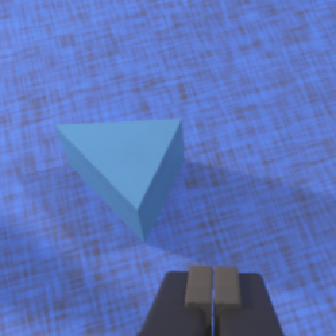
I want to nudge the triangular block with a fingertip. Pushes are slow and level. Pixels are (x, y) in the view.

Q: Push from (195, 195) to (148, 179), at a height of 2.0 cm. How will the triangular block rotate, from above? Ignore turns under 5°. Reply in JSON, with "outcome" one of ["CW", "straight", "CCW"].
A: {"outcome": "straight"}
